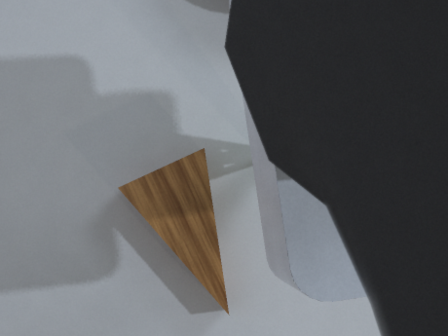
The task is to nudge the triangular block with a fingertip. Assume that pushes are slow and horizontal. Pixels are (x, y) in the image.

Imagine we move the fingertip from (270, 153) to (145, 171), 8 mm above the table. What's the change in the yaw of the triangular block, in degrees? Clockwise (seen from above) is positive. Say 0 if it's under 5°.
-43
